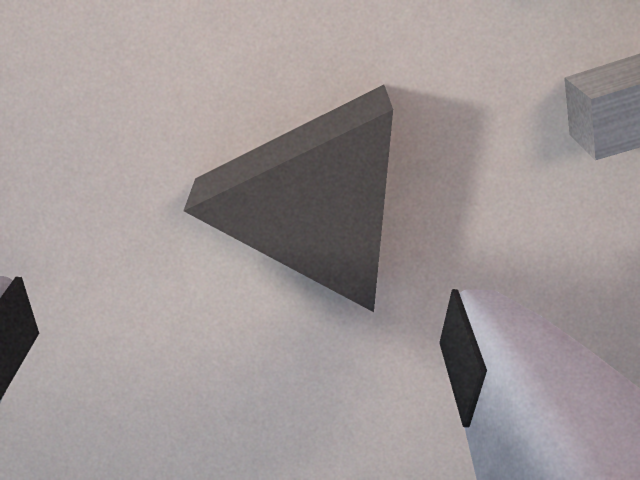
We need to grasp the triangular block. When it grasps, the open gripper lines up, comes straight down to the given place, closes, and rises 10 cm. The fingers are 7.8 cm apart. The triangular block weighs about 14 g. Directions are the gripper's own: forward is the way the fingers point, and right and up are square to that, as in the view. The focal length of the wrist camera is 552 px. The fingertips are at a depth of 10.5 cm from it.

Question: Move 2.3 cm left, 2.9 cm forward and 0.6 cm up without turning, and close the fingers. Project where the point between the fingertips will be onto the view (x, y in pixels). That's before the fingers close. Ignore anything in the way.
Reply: (152, 201)

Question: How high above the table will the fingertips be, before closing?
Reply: 0.5 cm

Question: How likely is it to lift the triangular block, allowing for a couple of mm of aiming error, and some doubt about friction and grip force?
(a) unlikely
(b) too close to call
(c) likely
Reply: a

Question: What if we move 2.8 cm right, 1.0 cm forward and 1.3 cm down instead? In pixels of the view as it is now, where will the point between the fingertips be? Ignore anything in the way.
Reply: (376, 330)
